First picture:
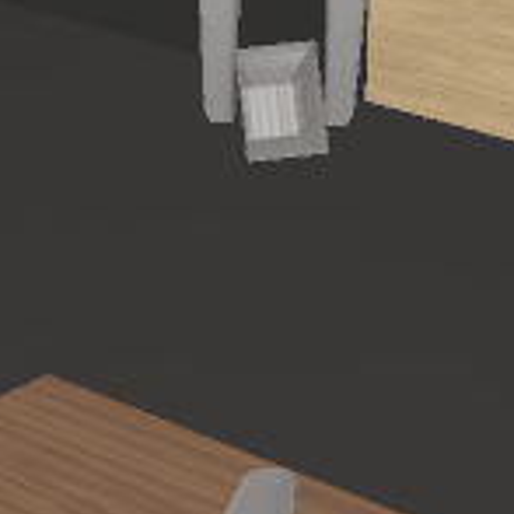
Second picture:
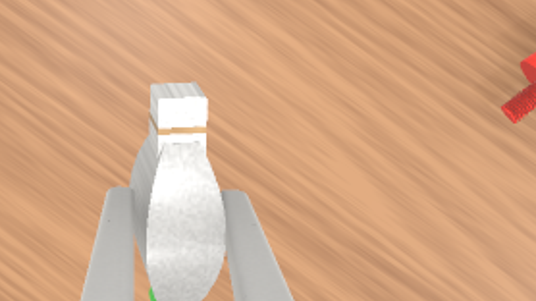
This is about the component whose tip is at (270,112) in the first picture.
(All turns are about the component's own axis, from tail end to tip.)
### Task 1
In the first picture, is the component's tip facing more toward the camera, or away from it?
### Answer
Toward
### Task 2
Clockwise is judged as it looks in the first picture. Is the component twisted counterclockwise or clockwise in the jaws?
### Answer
Counterclockwise
